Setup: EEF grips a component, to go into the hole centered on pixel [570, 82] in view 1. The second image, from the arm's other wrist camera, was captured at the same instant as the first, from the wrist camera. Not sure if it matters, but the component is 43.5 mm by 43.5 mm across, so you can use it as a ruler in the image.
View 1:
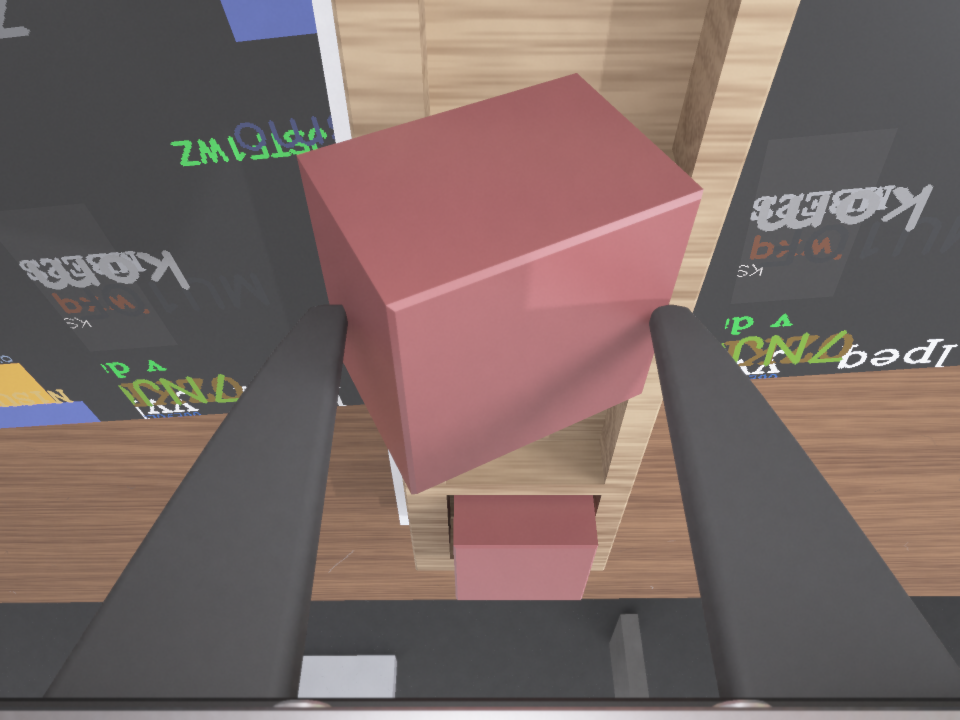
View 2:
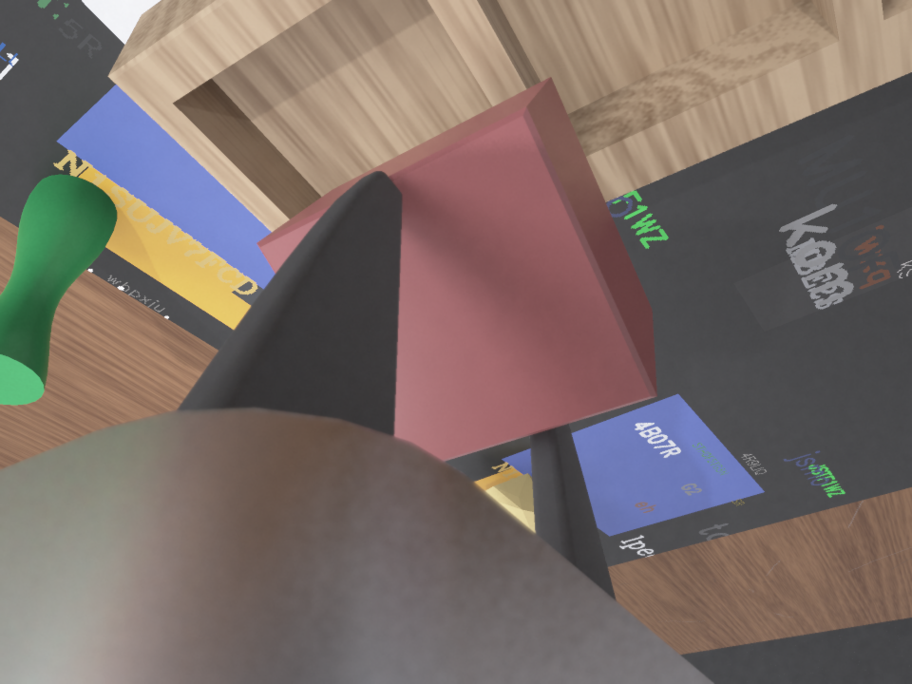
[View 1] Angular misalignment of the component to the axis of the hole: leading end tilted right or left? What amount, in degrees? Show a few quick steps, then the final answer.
Leading end at (446, 226)
30 mm back along its center line: (539, 353)
If it were straight, that would be at (442, 371)
The difference has a component of 97.2 px right
At about 7.13 px/mm, that's 97.2 / 7.13 = 13.6 mm
Its tail end leans asin(13.6 / 30) = 27° that way, so its leading end points left
So: 27 deg left
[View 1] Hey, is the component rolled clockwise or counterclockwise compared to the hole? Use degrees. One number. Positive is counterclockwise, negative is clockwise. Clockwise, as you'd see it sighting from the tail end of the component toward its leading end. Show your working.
Across its leading end, its midline runs from (325, 267) to (557, 188)
Matched to the hole, that would run from (325, 267) to (557, 188)
So it's rolled about 0°
So: 0
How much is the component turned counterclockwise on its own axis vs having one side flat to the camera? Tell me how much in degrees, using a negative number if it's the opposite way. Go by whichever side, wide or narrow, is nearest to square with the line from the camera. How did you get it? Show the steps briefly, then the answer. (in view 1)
Across its leading end, its midline runs from (325, 267) to (557, 188)
Square to the camera, that would run from (344, 302) to (551, 148)
So it's rolled about 25° clockwise
So: -25
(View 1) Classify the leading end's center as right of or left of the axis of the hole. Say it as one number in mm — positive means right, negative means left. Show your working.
Leading end at (446, 226), hole at (570, 82)
Gap along the axis ≈ 17.9 mm
Pushed straight in, it lands at (448, 158)
Its miss has a component of 125.1 px left
Scale that way ≈ 5.88 px/mm
Offset = 125.1 / 5.88 = 21.3 mm
So: -21.3
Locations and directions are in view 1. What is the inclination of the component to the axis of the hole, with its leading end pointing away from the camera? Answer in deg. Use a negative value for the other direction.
-2
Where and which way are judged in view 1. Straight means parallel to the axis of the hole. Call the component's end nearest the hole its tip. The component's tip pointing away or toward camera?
toward
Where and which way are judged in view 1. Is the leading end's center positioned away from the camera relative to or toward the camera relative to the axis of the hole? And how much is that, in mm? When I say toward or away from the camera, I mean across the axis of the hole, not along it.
13.4 mm away
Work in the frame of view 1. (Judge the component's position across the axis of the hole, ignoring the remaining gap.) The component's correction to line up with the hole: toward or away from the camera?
Toward
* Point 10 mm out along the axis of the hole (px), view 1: (575, 118)
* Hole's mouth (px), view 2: (364, 143)
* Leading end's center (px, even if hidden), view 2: (490, 247)
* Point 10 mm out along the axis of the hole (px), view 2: (360, 177)
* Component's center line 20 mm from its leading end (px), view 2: (468, 289)
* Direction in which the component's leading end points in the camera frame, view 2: [0.22, -0.45, 0.87]
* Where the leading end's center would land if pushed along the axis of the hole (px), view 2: (486, 184)
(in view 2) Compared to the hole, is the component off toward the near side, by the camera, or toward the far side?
Toward the far side, 8.8 mm.
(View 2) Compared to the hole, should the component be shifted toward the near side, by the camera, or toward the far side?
Toward the near side, 8.8 mm.
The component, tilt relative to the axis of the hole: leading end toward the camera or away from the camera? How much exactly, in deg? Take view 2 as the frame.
23 deg away
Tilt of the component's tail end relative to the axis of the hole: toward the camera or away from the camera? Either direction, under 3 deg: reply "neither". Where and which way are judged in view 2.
Toward
